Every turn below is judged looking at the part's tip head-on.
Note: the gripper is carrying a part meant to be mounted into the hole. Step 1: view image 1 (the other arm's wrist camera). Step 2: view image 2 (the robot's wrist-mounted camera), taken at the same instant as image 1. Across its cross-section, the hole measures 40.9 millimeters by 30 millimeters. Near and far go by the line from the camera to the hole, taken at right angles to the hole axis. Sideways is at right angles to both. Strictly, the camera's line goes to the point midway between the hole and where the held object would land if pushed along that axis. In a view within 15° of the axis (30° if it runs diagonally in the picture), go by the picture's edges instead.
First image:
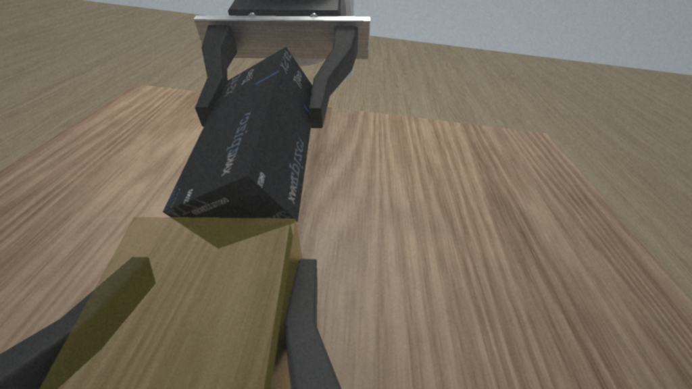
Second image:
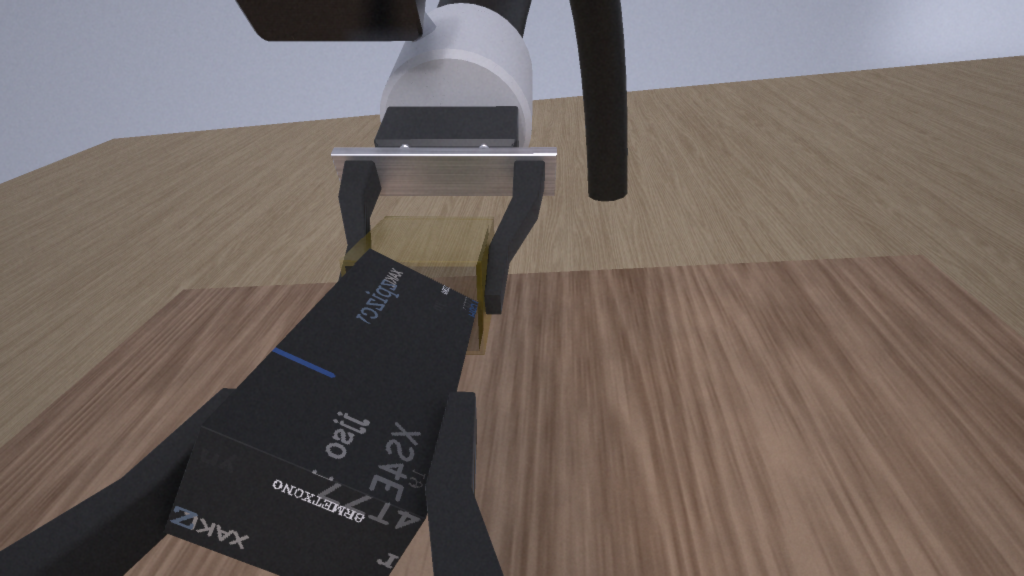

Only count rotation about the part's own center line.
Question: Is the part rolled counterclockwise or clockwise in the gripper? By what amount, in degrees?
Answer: counterclockwise, 29°
